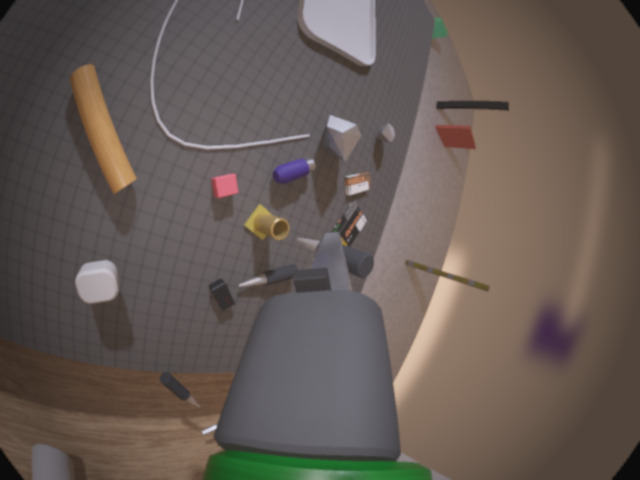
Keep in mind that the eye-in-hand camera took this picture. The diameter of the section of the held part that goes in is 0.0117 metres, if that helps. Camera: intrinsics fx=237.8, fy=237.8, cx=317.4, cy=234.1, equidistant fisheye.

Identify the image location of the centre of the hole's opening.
[280, 229]
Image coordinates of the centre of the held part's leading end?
[298, 239]
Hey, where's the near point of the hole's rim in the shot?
[273, 226]
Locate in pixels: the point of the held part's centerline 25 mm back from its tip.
[315, 246]
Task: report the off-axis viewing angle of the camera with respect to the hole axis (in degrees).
36
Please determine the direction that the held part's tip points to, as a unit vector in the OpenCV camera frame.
[-0.64, -0.22, 0.74]
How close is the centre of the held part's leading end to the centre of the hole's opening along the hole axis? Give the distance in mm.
27.8 mm
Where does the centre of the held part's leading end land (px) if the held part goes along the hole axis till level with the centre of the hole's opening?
[281, 232]
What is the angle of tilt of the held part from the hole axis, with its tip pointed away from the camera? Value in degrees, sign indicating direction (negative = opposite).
2
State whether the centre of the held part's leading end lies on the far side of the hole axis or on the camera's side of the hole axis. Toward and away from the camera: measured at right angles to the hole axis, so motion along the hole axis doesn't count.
far side
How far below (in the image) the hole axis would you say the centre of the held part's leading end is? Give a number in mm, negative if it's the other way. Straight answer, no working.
2.9
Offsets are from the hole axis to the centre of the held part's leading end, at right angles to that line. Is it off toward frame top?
No
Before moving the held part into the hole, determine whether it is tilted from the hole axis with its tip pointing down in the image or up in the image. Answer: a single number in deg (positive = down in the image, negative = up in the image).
-1
